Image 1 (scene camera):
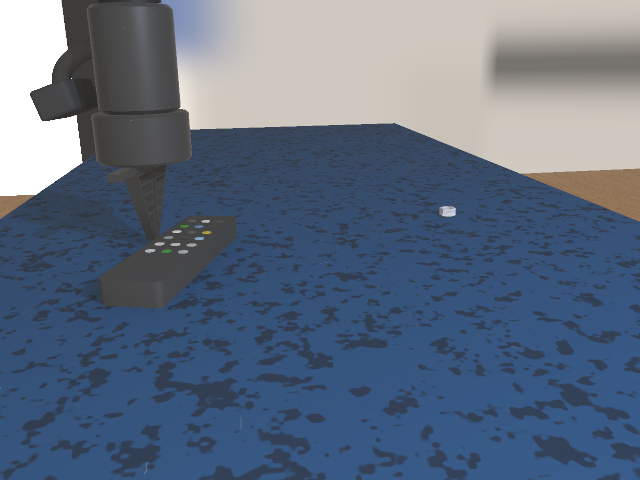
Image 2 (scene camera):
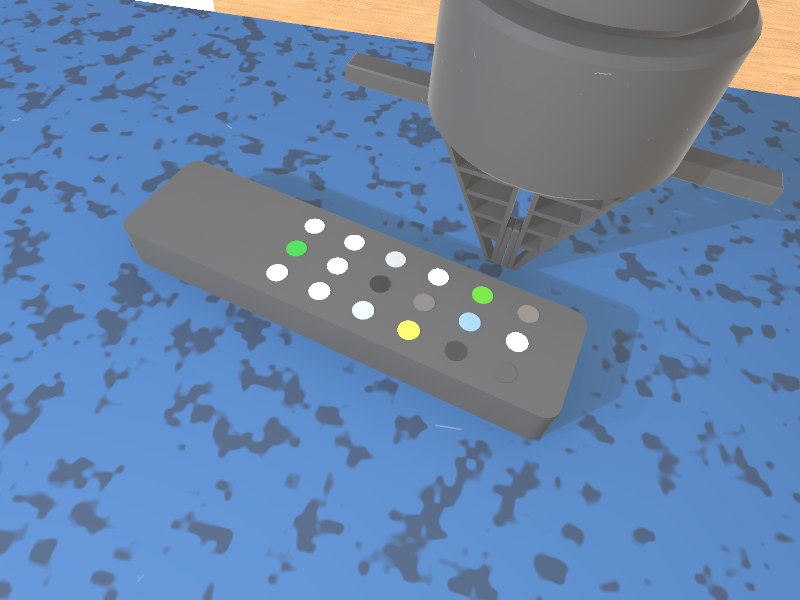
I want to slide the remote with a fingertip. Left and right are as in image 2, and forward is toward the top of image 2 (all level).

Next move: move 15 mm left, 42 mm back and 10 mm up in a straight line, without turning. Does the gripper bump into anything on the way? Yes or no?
Yes
